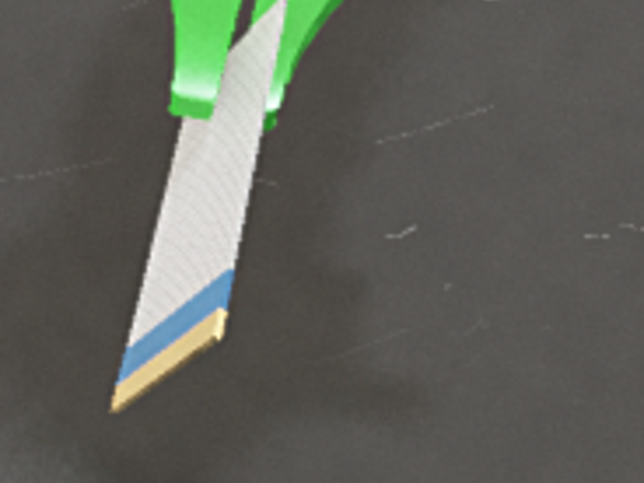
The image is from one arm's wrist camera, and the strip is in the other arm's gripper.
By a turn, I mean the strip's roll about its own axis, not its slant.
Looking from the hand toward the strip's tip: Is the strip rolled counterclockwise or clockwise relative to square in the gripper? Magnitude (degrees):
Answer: counterclockwise, 28°
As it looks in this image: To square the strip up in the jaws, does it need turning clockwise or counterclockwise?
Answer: counterclockwise
